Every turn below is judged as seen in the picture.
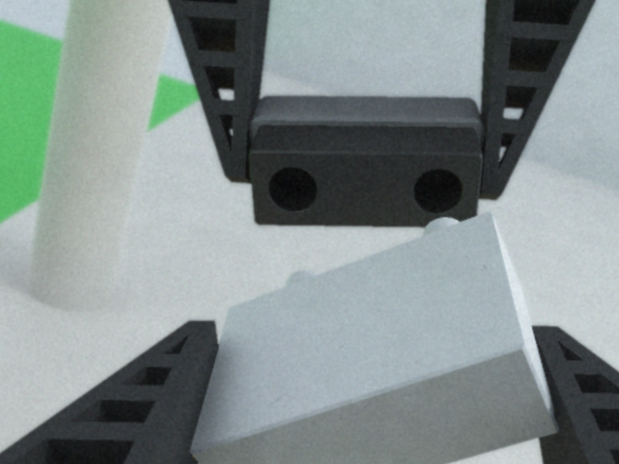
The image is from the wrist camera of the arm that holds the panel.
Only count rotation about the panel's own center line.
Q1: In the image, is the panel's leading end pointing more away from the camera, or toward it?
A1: away
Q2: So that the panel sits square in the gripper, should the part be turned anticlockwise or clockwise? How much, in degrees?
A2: 24° clockwise
